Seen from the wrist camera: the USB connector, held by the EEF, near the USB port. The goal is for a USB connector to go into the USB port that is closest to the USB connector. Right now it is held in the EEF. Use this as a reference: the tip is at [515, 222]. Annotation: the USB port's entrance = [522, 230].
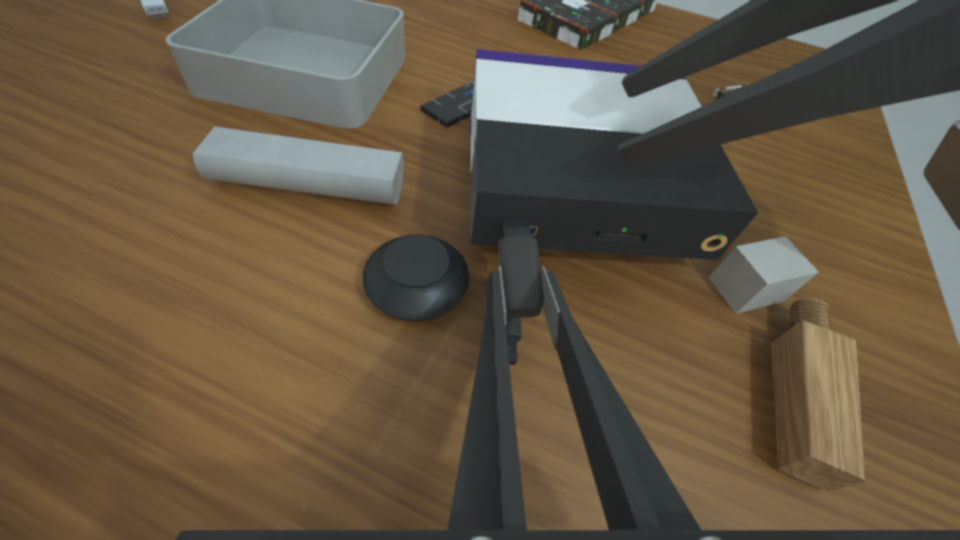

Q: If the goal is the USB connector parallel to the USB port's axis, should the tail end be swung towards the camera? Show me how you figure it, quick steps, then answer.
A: Tip at [515, 222]
30 mm back along its center line: [520, 276]
If it were straight, that would be at [518, 274]
The difference has a component of 2.3 px away from the camera
At about 1.42 px/mm, that's 2.3 / 1.42 = 1.6 mm
Its tail end leans asin(1.6 / 30) = 3° that way, so its tip points towards the camera
Final answer: yes

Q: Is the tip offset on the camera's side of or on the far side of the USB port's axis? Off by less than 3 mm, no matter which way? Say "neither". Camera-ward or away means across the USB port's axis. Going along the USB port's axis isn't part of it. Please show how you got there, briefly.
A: Tip at [515, 222], USB port at [522, 230]
Gap along the axis ≈ 1.0 mm
Pushed straight in, it lands at [514, 220]
Its miss has a component of 10.3 px towards the camera
Scale that way ≈ 1.47 px/mm
Offset = 10.3 / 1.47 = 7.0 mm
Final answer: camera's side

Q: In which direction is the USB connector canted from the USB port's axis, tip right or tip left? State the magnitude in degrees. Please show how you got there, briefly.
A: Tip at [515, 222]
30 mm back along its center line: [520, 276]
If it were straight, that would be at [518, 274]
The difference has a component of 1.6 px right
At about 2.4 px/mm, that's 1.6 / 2.4 = 0.7 mm
Its tail end leans asin(0.7 / 30) = 1° that way, so its tip points left
Final answer: 1 degree left

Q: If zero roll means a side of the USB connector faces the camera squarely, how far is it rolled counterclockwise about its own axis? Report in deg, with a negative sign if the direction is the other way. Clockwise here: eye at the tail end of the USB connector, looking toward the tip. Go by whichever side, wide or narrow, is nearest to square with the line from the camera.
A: -8
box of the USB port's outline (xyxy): [508, 225, 536, 234]
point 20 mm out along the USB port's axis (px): [525, 263]
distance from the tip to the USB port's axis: 7.6 mm
